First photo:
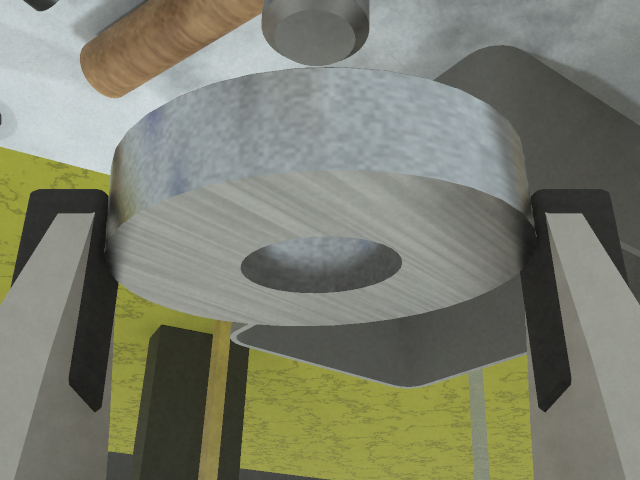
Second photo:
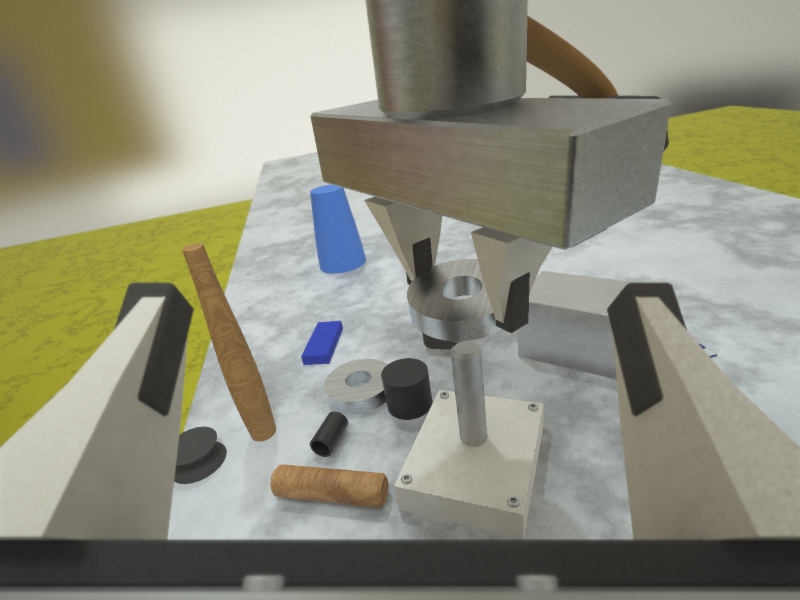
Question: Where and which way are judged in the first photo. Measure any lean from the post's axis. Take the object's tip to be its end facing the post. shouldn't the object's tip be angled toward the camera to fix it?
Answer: no

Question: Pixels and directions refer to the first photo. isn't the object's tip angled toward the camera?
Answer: yes

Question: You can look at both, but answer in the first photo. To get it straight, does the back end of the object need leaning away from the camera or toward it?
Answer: Toward the camera

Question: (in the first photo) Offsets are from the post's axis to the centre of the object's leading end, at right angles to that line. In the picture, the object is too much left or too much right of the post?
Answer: Too much right

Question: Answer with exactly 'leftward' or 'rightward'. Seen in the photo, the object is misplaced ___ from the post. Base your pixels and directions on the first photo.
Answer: rightward

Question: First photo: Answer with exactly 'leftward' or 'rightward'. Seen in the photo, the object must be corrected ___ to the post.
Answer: leftward

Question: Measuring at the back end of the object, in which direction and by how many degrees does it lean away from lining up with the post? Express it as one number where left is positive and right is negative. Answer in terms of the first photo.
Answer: -4.1°

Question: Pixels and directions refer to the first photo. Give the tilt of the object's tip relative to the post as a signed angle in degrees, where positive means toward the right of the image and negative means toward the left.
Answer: -4.1°
